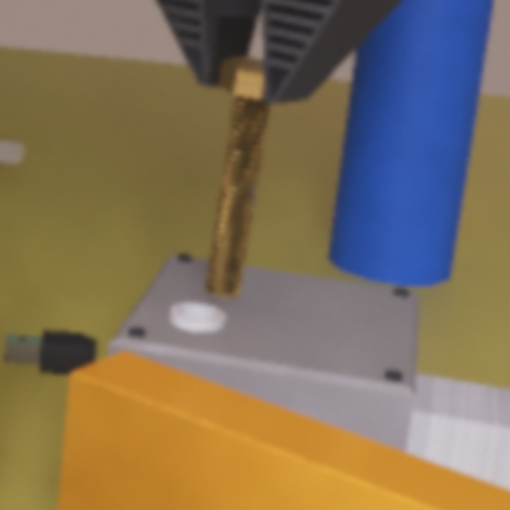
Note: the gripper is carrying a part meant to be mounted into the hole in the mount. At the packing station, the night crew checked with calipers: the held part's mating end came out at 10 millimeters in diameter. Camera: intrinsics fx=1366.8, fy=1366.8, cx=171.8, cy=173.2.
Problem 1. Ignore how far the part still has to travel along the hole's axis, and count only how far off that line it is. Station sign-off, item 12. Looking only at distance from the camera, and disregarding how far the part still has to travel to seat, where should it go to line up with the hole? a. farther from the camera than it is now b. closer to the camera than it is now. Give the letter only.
b
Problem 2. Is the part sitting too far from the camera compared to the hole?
Yes
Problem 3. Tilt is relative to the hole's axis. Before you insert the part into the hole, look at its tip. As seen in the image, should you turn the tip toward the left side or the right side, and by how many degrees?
The right side, 2 degrees
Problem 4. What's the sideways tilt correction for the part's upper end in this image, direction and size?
Left, 2°
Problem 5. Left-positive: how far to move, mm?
5.6 mm
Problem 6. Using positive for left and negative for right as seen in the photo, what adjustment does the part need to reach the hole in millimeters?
+5.6 mm
